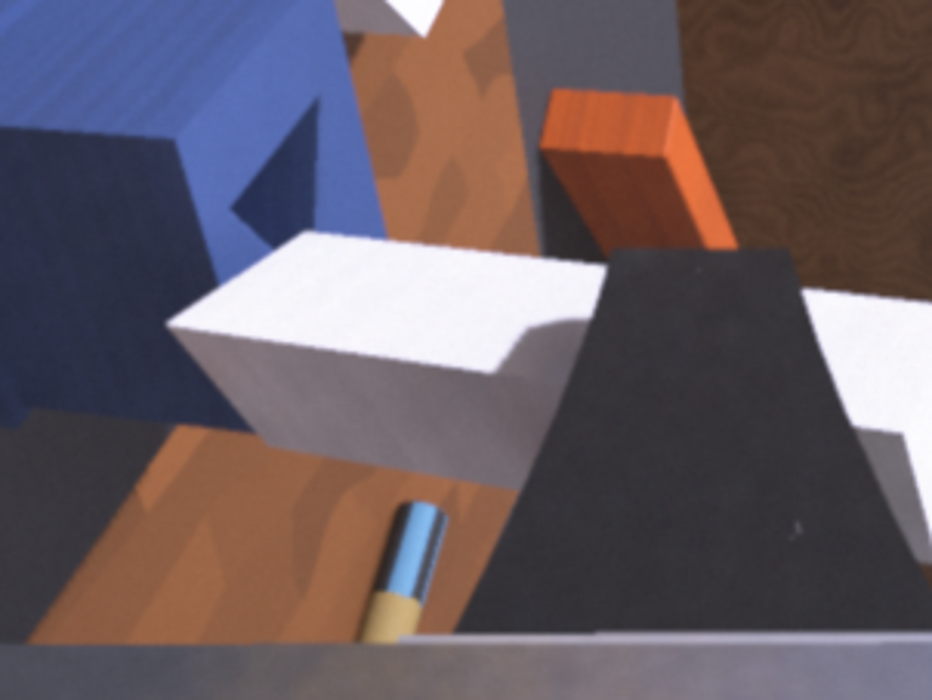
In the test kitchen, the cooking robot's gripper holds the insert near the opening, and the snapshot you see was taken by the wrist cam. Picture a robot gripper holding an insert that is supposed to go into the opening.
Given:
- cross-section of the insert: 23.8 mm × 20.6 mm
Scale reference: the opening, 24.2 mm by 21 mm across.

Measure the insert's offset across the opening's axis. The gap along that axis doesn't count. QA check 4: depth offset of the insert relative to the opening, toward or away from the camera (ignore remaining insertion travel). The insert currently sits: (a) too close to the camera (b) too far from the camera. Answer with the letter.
a
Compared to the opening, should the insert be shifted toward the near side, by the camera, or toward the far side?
Toward the far side, 16.7 mm.
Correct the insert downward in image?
No
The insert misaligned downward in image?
Yes
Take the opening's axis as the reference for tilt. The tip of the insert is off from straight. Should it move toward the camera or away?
toward
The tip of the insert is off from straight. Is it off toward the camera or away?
away
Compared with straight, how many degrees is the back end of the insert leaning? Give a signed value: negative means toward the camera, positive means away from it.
-8°
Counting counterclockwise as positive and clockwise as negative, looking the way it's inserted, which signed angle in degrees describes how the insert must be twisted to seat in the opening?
14°
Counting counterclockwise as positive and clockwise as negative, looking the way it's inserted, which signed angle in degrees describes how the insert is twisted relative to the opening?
-14°
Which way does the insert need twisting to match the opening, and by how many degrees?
Counterclockwise, 14°
